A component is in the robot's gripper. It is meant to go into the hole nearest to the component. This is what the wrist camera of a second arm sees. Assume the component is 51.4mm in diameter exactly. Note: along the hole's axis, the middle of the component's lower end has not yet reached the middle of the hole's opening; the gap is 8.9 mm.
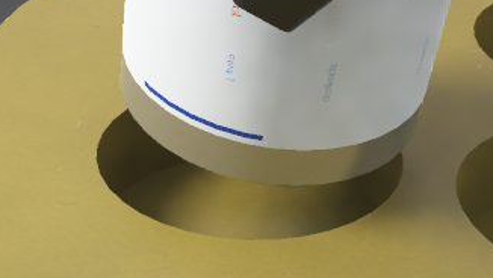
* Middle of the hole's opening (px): (250, 152)
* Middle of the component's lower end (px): (269, 96)
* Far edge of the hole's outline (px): (253, 81)
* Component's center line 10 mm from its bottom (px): (277, 48)
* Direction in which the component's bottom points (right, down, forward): [-0.12, 0.75, 0.65]
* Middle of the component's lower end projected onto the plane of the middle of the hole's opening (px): (266, 140)
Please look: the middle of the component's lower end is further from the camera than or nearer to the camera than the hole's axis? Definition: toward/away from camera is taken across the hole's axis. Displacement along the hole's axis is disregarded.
Further
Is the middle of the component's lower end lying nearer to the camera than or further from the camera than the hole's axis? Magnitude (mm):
4.1 mm further
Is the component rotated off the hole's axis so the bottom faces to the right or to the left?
Left
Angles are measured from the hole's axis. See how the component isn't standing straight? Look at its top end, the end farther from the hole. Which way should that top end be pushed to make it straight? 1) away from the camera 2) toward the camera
1
